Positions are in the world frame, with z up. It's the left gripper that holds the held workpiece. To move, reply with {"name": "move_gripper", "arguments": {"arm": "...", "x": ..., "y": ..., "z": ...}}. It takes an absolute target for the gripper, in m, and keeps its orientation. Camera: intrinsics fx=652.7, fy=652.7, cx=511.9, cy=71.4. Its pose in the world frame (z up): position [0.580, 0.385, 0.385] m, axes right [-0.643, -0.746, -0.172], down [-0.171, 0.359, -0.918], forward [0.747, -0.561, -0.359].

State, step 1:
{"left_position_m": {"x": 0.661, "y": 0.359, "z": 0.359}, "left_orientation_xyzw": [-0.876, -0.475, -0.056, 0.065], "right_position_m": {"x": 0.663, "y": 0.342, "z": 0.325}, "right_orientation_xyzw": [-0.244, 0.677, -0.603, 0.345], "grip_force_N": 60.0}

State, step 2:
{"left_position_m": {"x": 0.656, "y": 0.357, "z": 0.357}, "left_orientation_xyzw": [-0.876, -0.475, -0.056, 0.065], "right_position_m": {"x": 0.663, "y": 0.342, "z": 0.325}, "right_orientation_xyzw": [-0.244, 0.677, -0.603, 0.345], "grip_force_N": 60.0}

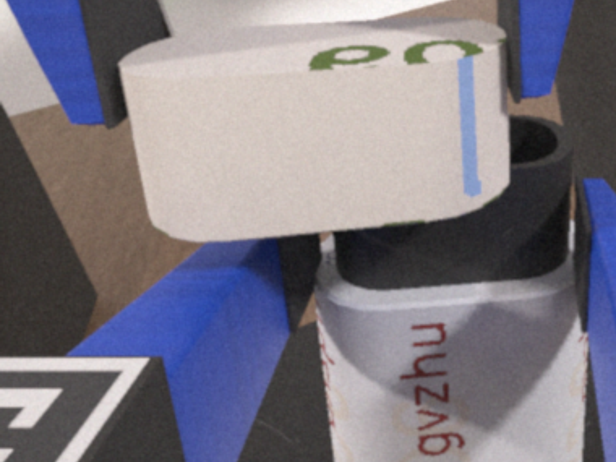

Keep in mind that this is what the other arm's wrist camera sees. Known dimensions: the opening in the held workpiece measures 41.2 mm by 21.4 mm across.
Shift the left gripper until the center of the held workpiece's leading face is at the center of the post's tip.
{"name": "move_gripper", "arguments": {"arm": "left", "x": 0.663, "y": 0.335, "z": 0.351}}
